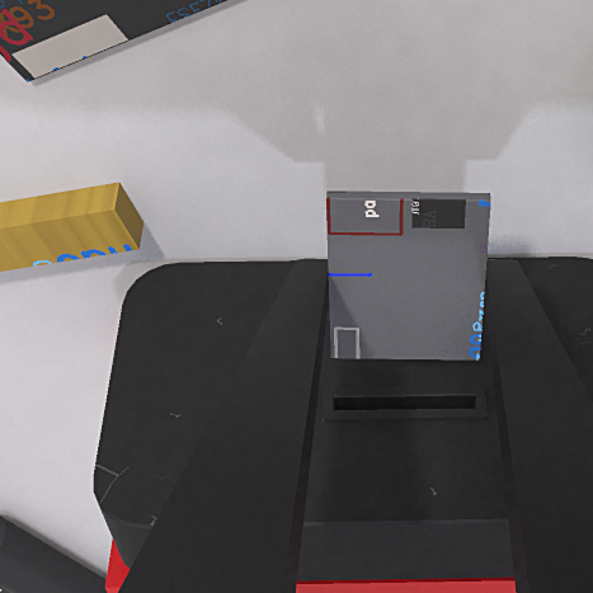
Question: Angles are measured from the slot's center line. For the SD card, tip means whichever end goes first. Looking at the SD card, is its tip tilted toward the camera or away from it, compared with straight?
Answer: toward
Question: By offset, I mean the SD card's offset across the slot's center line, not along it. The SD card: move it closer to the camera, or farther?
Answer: Farther
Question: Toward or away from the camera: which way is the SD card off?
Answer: Toward the camera
